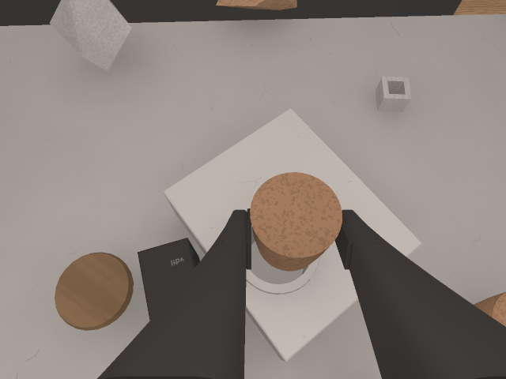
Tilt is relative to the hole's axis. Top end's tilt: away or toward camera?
away
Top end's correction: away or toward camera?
toward
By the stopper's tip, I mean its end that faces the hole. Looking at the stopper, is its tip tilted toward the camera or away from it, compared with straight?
toward
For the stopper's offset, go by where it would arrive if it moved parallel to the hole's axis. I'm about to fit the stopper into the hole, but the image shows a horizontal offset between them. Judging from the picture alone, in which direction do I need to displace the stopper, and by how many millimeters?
Left, 3.5 mm.
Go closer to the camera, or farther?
Closer.
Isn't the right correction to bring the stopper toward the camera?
Yes
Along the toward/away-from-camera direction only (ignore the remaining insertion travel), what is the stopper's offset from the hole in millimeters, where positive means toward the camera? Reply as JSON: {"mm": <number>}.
{"mm": -2.8}
